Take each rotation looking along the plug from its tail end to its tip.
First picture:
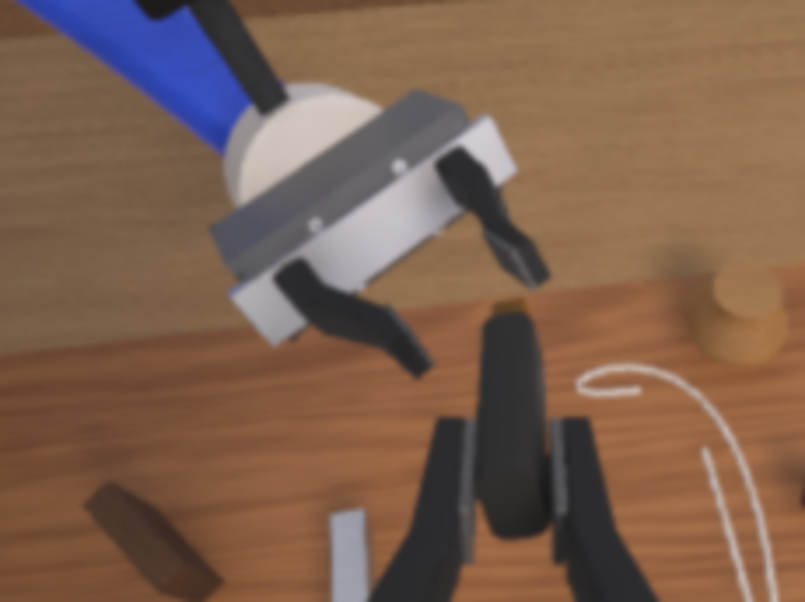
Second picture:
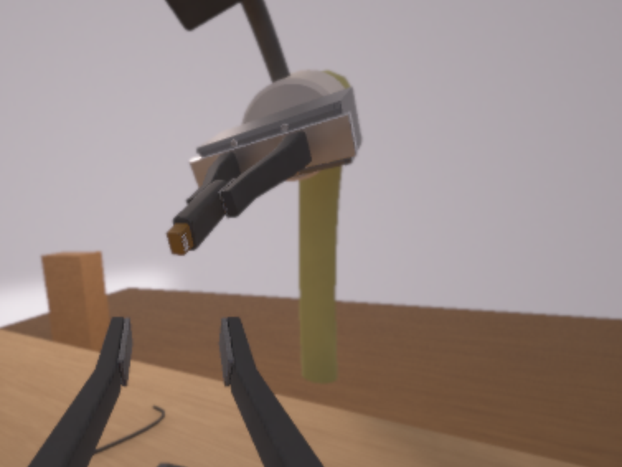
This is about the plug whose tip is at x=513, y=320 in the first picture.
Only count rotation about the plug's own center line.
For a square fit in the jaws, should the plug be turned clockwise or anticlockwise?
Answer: Clockwise
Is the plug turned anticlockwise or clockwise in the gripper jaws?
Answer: Anticlockwise
